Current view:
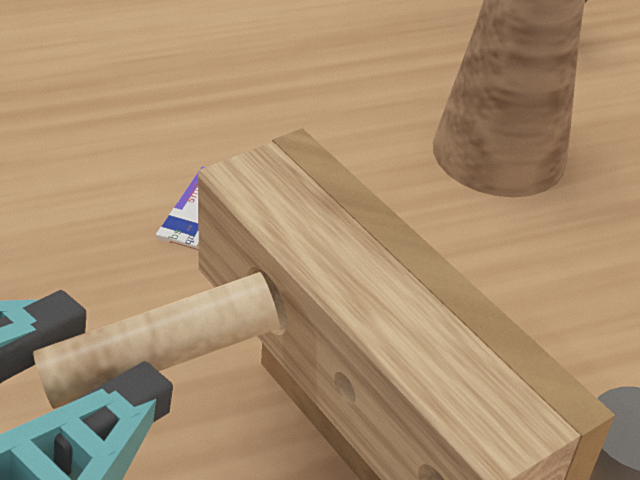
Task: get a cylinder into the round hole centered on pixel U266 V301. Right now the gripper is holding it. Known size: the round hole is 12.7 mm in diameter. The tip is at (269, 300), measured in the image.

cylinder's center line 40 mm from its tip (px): (51, 377)
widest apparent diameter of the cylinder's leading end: 59 px
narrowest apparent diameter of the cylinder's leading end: 7 px
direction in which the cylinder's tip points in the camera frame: [0.93, -0.32, 0.18]
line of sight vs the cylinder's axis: 83.3°
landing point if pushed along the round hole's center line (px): (293, 288)
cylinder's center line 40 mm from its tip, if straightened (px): (63, 395)
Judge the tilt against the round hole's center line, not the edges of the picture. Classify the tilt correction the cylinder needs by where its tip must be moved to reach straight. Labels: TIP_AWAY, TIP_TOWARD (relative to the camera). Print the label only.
TIP_AWAY
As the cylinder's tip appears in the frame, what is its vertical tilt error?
Tip tilted down
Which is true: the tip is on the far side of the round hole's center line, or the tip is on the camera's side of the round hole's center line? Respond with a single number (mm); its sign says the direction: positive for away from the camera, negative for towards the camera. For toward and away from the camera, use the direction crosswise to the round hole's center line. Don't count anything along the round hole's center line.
-13.2
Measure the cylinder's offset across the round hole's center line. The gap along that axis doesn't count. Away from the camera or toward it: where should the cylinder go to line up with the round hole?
Away from it
